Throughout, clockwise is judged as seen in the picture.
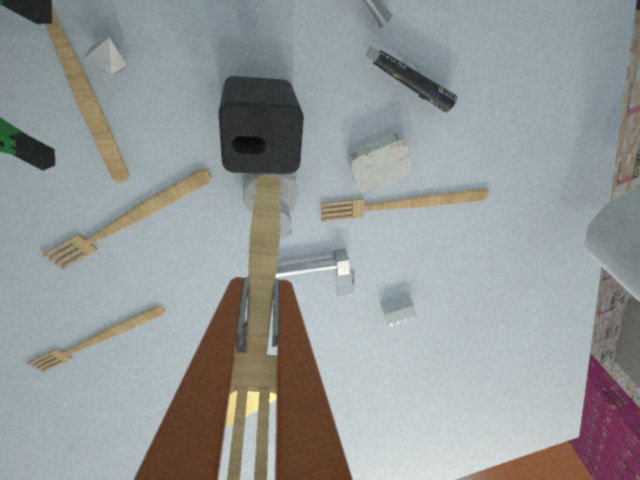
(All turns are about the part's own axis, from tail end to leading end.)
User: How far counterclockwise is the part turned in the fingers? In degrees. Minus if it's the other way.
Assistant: -4
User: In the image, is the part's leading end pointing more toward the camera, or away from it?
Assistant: away
